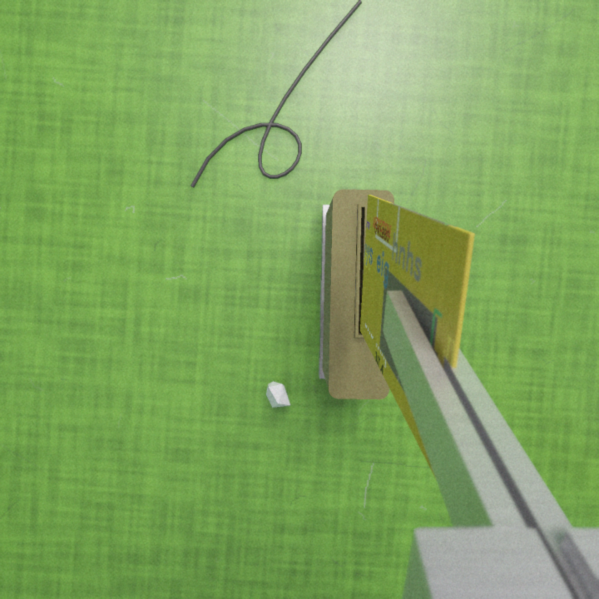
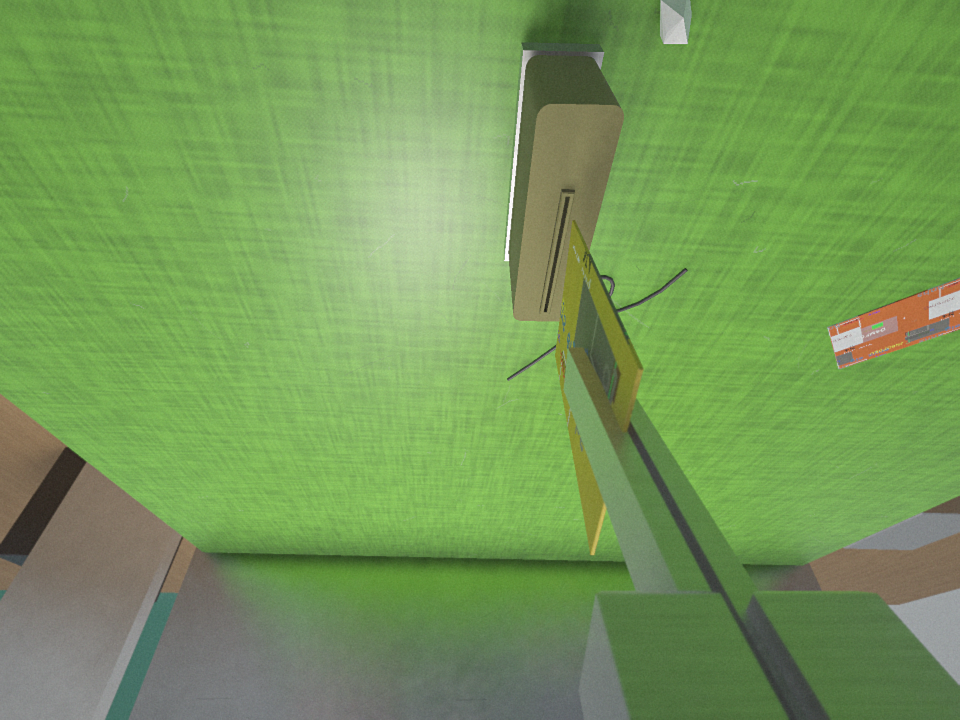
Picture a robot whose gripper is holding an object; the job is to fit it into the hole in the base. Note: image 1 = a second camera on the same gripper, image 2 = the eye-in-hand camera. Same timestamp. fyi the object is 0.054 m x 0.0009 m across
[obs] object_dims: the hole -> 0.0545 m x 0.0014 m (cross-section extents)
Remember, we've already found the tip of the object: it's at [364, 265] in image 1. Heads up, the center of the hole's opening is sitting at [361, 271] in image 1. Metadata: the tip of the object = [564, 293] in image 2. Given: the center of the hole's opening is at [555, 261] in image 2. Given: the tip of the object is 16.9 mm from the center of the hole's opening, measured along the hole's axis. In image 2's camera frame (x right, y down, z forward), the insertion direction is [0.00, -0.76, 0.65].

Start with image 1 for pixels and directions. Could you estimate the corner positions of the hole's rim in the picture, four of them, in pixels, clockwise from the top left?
[361, 209], [364, 209], [361, 332], [358, 332]

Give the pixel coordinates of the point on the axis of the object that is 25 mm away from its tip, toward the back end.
[380, 283]

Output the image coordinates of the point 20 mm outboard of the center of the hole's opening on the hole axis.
[369, 269]

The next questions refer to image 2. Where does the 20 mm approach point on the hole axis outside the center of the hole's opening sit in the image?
[562, 296]

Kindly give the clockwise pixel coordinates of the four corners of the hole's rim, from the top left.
[565, 199], [569, 199], [547, 310], [544, 310]

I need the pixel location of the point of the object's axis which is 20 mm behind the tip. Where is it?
[571, 320]

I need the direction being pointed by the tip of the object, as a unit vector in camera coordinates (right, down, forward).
[0.05, -0.55, 0.84]

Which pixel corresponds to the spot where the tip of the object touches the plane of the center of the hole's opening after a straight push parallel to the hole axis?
[558, 264]

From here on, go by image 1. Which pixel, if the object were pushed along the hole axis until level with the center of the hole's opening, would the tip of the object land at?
[358, 267]

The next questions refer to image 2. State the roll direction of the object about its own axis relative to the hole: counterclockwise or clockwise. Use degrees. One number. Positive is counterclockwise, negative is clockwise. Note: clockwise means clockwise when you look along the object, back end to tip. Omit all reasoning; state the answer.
+1

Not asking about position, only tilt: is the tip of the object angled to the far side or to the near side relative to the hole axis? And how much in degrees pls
Far side, 16°

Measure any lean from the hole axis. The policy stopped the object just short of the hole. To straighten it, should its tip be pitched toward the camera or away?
Its tip should be pitched toward the camera.

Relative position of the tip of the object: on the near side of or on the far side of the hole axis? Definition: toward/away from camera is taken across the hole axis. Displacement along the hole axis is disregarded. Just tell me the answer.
Far side

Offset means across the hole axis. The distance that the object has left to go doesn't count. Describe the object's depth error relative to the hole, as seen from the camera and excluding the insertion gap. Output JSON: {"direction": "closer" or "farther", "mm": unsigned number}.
{"direction": "farther", "mm": 2}

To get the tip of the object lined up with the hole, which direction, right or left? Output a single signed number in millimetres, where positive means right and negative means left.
-1
